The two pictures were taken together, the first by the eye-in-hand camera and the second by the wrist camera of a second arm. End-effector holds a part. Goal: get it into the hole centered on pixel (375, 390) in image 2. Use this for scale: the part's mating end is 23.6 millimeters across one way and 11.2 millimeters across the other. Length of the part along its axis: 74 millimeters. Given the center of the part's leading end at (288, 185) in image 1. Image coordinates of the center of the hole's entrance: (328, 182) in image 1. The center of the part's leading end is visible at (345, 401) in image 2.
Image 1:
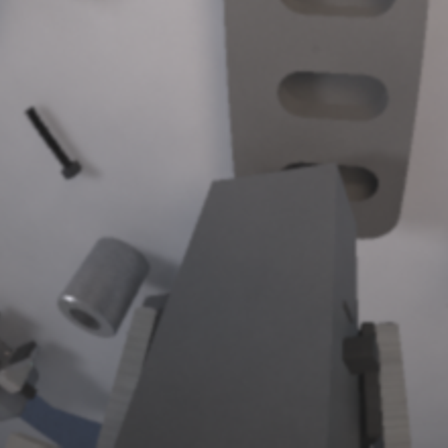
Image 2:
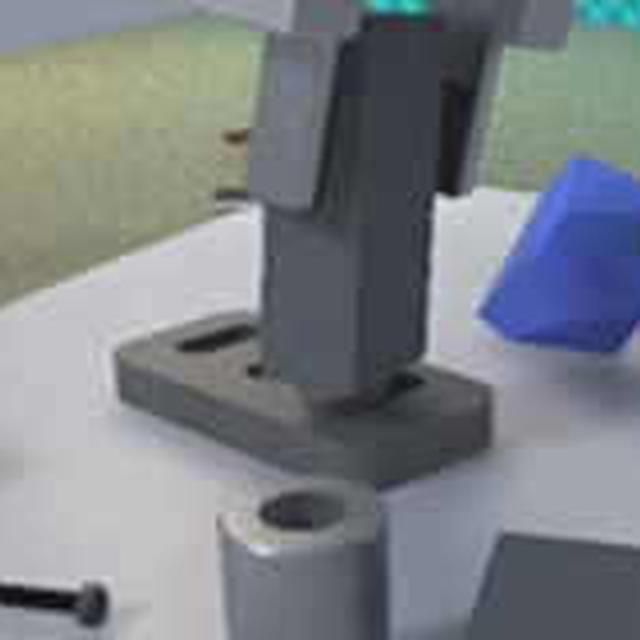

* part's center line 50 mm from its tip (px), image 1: (258, 368)
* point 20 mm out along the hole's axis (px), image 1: (320, 242)
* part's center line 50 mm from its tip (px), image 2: (353, 143)
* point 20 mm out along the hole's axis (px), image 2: (374, 293)
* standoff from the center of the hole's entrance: 1 mm
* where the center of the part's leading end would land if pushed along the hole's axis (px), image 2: (345, 404)
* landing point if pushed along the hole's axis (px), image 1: (288, 183)

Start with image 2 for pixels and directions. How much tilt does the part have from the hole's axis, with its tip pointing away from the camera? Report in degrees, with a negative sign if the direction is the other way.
-2

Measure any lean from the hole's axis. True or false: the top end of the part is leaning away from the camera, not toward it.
True

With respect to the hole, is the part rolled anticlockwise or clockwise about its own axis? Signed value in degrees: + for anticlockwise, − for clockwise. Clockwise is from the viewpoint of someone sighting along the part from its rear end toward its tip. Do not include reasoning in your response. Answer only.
16

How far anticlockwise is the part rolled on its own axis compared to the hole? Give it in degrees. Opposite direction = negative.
16

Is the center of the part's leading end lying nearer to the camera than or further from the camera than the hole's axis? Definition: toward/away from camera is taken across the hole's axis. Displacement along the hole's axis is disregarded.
nearer

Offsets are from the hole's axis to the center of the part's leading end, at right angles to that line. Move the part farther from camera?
Yes

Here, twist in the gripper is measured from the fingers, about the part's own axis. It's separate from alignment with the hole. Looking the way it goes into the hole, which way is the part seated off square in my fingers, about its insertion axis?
Counterclockwise

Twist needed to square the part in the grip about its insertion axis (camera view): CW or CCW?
CW

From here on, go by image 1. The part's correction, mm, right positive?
9 mm

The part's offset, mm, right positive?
-9 mm
